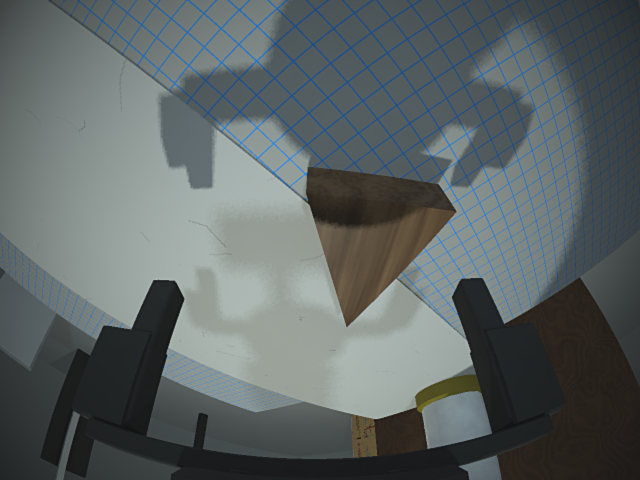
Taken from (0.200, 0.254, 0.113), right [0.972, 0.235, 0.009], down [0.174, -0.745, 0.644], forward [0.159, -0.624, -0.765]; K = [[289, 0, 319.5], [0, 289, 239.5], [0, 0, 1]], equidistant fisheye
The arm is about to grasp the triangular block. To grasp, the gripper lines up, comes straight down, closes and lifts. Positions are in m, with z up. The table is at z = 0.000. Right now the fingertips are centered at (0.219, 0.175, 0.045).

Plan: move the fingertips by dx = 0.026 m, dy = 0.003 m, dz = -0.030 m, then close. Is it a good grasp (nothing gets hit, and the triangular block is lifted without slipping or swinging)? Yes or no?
Yes

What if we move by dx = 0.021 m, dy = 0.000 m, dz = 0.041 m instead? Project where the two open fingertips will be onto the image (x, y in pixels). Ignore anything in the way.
(211, 396) and (525, 374)

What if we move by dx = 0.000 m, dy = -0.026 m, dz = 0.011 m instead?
(183, 342) and (428, 343)

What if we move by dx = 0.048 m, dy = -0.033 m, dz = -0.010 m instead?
(289, 330) and (482, 319)

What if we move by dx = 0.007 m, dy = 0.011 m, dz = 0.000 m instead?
(196, 273) and (480, 269)

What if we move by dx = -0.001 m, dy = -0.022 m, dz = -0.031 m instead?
(202, 269) and (411, 268)

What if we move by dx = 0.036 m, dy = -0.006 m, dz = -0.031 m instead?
(275, 260) and (480, 257)

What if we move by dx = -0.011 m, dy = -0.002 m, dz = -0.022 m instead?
(175, 249) and (415, 248)
